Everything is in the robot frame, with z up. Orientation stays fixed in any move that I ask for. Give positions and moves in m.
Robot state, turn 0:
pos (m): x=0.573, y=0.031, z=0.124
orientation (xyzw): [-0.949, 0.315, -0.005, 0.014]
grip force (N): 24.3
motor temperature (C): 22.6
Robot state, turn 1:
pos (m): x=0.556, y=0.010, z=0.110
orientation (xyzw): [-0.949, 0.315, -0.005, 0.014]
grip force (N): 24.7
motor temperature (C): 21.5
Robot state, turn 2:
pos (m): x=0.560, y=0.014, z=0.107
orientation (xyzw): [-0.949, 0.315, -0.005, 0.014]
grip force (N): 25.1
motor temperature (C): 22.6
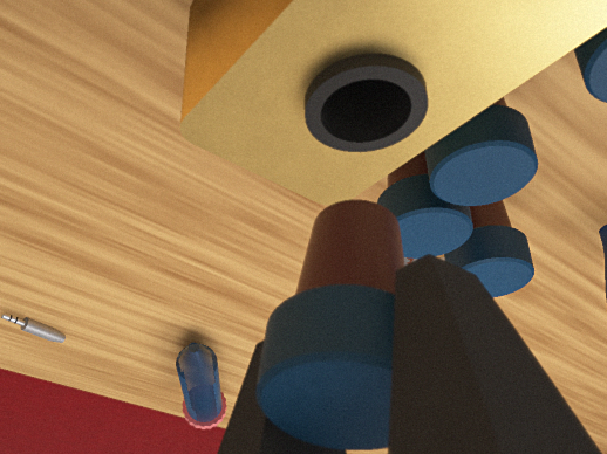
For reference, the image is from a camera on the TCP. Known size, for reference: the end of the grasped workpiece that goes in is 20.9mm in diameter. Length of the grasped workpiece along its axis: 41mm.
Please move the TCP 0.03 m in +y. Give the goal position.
x=0.560, y=0.044, z=0.107
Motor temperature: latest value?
22.6 C
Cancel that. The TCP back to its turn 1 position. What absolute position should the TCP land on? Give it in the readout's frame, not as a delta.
x=0.556, y=0.010, z=0.110
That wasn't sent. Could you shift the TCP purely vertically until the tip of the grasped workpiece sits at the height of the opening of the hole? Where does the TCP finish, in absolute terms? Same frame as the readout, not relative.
x=0.560, y=0.014, z=0.068
